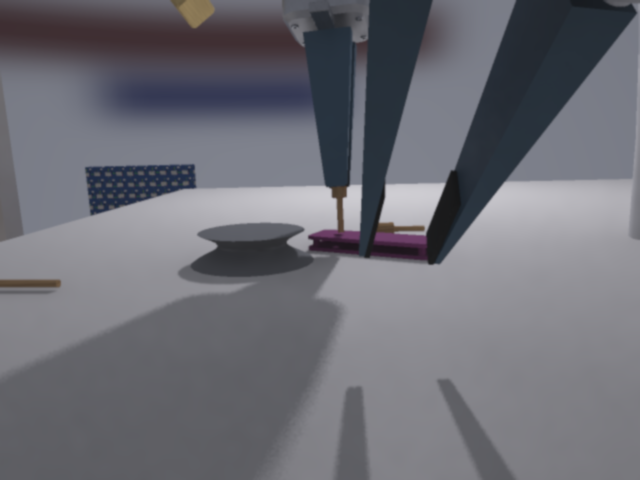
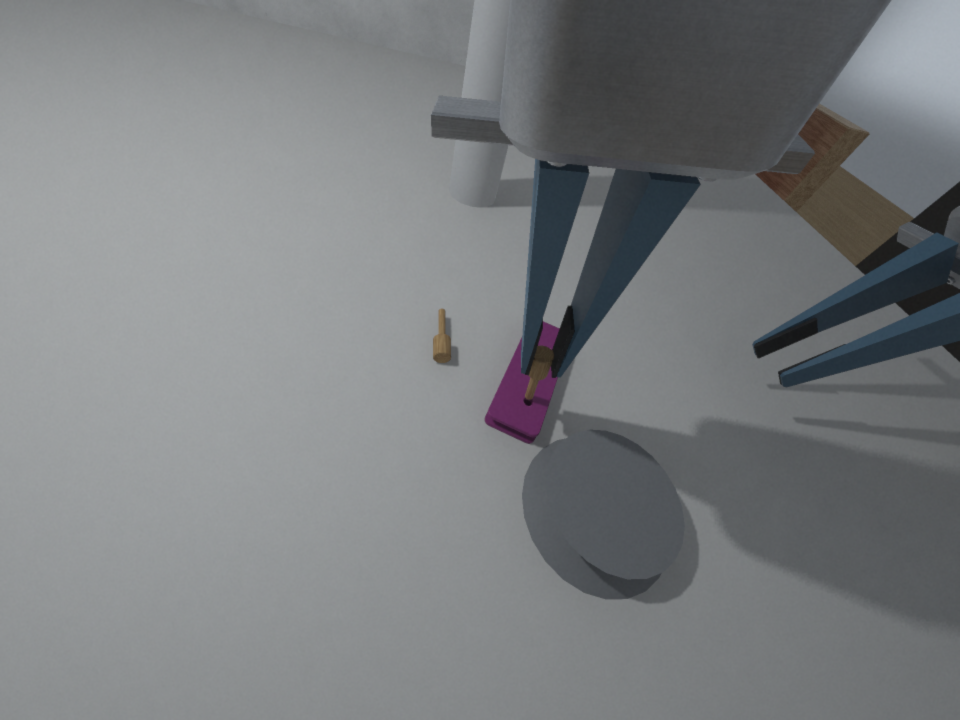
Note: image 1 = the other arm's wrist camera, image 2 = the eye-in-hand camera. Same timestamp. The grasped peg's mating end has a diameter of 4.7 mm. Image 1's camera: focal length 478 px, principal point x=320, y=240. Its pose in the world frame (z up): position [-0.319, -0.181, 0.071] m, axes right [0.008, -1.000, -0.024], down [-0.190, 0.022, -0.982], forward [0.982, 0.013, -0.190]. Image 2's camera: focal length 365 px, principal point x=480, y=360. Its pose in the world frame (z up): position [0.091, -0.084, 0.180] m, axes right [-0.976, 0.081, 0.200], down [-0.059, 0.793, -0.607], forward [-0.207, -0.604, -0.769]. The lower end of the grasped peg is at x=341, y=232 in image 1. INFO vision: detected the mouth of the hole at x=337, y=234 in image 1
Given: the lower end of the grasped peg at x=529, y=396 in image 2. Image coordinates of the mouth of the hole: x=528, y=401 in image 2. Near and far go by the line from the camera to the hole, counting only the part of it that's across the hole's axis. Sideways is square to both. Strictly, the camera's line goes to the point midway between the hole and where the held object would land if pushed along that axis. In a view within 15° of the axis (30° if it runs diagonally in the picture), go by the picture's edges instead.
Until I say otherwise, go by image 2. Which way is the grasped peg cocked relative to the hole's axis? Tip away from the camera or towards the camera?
away
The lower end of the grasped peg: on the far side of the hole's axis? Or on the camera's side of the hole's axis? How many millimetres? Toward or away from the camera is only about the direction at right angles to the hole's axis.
far side, 2.4 mm
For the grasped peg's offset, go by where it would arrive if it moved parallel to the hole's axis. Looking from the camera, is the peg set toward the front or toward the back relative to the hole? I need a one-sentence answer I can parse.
It is set toward the back.
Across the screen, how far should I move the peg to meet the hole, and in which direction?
1.2 mm to the right
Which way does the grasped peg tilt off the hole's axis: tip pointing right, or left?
right
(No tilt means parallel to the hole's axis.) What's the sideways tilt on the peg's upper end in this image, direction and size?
Left, 6.1°
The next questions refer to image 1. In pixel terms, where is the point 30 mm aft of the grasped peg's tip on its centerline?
x=339, y=190
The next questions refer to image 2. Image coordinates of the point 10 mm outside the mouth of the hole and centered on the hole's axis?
x=533, y=392
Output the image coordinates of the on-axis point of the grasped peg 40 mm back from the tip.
x=542, y=354
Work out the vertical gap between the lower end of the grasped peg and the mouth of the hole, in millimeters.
1.5 mm
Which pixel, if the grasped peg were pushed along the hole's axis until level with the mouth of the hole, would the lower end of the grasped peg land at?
x=528, y=397
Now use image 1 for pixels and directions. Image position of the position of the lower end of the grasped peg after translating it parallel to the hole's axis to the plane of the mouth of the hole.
x=341, y=234
